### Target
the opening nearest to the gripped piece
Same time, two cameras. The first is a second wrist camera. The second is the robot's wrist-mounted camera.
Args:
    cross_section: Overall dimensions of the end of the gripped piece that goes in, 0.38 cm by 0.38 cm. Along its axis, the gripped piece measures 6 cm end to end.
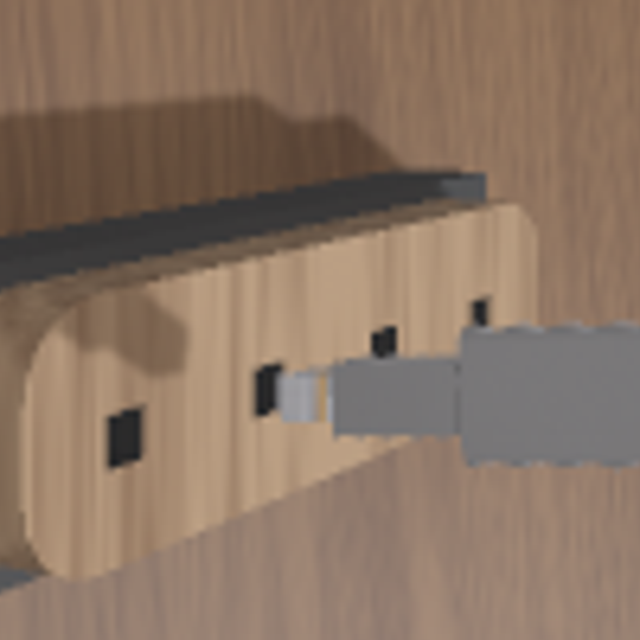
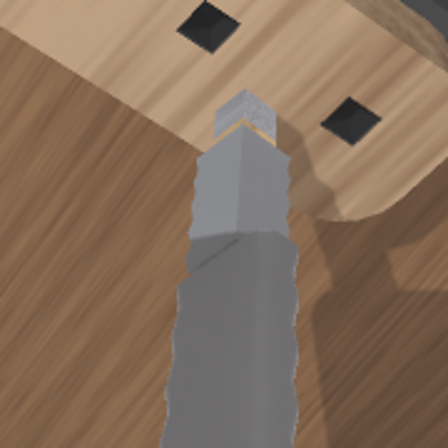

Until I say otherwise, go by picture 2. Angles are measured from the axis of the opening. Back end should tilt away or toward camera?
toward
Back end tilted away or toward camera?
away
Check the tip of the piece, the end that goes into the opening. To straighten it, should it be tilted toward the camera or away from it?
Away from it
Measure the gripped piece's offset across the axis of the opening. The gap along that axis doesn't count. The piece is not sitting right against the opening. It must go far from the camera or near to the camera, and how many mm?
Near to the camera, by 4.3 mm.
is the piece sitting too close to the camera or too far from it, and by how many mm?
too far from the camera, 4.3 mm
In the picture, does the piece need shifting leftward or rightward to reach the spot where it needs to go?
It needs shifting leftward.
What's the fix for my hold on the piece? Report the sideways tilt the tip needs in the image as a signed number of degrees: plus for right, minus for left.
-4°
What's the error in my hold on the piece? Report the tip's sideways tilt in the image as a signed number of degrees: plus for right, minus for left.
4°
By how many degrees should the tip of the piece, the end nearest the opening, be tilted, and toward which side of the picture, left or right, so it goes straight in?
4° to the left
